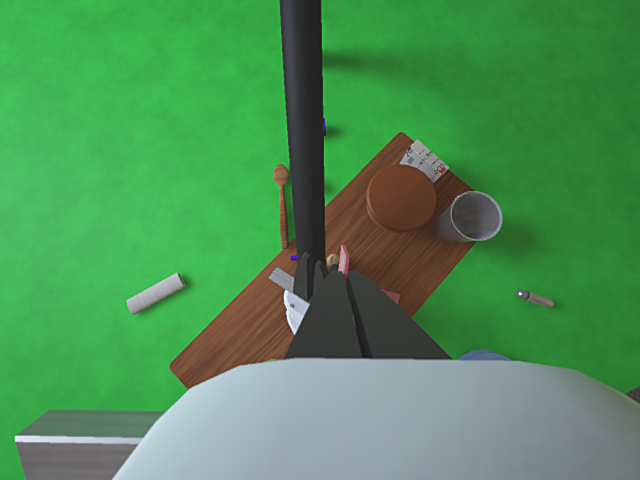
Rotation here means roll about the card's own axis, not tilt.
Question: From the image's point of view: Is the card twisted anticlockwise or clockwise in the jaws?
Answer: clockwise
